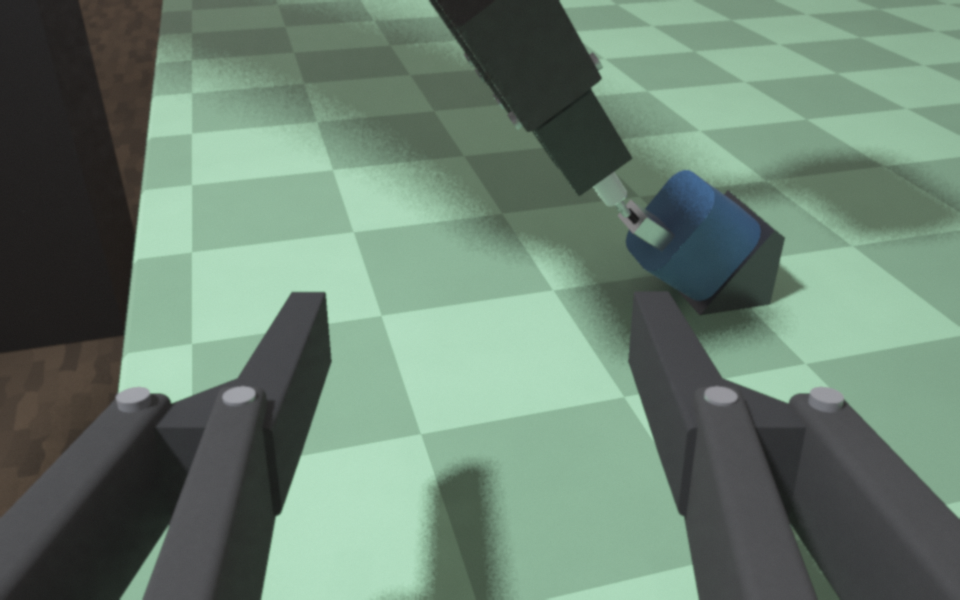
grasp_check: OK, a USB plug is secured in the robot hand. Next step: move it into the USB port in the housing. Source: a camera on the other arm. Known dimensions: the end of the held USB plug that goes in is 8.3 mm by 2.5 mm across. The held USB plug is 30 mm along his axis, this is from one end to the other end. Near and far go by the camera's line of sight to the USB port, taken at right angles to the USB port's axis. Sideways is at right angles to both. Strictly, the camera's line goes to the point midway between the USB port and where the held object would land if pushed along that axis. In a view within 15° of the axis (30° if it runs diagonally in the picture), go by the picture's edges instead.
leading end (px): (623, 210)
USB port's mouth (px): (632, 216)
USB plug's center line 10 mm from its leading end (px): (608, 187)
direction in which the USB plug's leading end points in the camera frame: [0.54, 0.64, 0.55]
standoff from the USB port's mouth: 3.7 mm
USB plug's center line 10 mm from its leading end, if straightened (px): (600, 195)
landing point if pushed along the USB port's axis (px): (631, 216)
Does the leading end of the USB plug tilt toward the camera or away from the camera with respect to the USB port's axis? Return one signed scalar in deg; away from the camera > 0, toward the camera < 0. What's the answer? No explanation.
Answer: 1
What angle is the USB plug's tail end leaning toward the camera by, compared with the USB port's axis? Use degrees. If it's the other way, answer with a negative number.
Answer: 1
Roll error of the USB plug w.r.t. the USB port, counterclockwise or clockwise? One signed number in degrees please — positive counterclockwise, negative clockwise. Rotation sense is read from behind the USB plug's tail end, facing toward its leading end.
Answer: -1
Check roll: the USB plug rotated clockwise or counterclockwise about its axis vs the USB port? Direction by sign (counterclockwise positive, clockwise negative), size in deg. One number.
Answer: -1
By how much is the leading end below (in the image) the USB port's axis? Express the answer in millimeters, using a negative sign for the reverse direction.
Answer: 0.0
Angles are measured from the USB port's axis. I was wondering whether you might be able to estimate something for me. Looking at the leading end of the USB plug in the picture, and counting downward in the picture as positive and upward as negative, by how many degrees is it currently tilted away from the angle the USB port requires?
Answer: +19°
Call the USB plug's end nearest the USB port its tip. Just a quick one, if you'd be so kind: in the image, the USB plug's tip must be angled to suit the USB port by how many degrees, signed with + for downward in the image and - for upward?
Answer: -19°
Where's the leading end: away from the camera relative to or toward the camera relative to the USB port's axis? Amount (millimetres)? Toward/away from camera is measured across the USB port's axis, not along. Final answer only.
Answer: 0.1 mm away
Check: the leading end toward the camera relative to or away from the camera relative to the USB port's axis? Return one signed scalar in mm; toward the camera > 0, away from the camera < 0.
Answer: -0.1
